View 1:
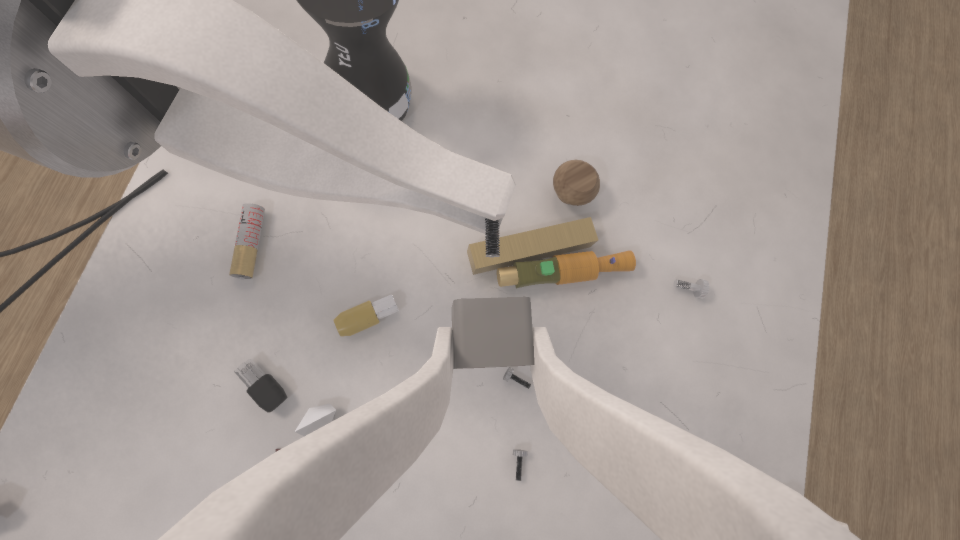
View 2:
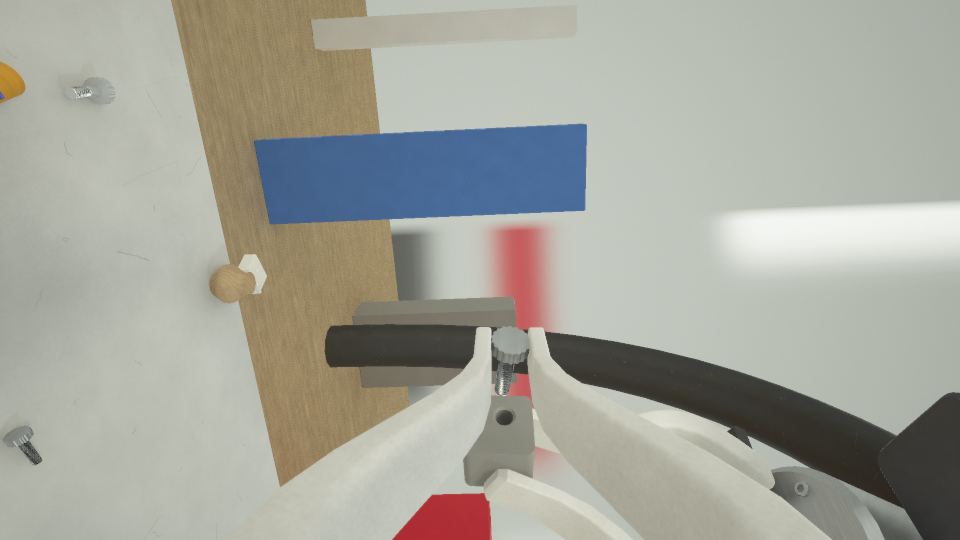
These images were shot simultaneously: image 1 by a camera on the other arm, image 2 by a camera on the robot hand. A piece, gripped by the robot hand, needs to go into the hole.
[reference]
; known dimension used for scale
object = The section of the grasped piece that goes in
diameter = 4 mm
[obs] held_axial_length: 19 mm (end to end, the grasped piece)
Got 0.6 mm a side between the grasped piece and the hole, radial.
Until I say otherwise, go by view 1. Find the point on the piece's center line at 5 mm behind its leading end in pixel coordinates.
[492, 237]
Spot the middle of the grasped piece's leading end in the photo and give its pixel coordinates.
[492, 256]
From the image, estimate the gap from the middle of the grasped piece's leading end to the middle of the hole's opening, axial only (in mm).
12.1 mm
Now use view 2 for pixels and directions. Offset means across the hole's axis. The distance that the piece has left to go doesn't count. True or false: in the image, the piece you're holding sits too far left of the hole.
True
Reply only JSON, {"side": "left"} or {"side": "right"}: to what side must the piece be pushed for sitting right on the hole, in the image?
{"side": "right"}
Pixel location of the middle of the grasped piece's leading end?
[501, 390]
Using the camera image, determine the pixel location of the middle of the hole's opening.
[504, 415]
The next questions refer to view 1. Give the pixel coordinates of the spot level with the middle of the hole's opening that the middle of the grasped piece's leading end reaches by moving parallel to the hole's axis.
[495, 302]
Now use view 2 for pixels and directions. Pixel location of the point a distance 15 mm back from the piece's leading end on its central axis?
[509, 350]
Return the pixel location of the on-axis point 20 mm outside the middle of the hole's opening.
[504, 367]
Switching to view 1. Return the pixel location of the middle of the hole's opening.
[499, 302]
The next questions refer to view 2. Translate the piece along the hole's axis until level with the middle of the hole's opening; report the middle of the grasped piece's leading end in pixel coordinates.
[501, 418]
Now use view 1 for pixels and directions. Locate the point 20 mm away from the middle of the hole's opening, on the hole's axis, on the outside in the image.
[494, 226]
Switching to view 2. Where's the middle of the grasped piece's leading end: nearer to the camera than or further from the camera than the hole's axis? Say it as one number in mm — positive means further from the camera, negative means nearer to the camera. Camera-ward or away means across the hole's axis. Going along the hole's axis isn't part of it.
-0.9
